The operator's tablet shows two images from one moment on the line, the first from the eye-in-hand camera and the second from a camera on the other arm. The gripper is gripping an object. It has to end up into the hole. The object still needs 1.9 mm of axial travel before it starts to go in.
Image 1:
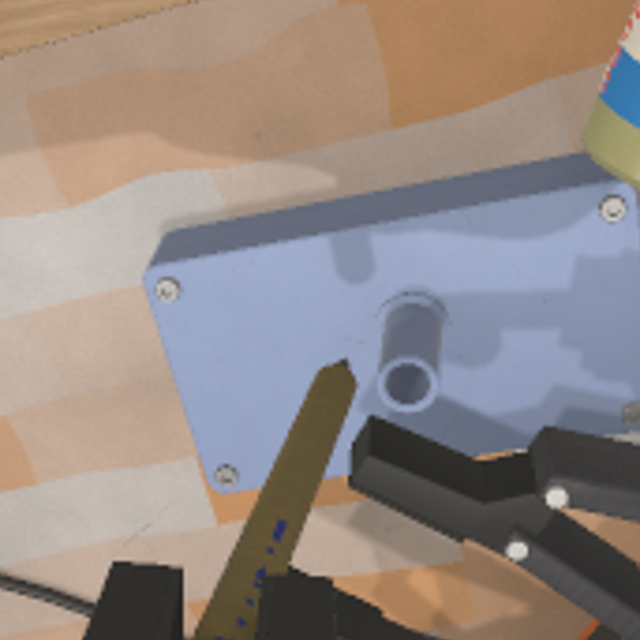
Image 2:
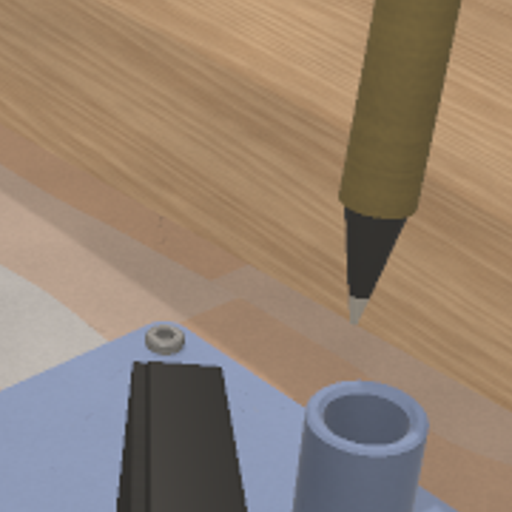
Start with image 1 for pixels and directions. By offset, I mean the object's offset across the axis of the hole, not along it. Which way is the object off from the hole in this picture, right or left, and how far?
Left, 13 mm

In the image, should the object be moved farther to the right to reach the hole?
Yes
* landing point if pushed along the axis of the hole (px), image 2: (351, 337)
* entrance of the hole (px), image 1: (407, 386)

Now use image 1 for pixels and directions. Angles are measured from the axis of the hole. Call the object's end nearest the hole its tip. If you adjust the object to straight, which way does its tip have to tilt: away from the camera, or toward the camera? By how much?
Toward the camera, 6 degrees
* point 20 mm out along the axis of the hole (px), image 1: (403, 434)

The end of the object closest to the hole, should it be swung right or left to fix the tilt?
It should be swung left.
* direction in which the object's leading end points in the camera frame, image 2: [-0.11, 0.86, 0.50]
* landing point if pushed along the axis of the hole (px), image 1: (346, 355)
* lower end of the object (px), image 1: (346, 359)
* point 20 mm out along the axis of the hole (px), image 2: (393, 250)

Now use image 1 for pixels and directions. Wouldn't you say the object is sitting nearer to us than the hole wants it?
Yes

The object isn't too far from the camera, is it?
No, it isn't.
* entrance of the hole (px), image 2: (367, 414)
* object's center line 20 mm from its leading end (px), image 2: (387, 153)
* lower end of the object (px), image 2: (353, 323)
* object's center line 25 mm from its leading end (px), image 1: (326, 405)
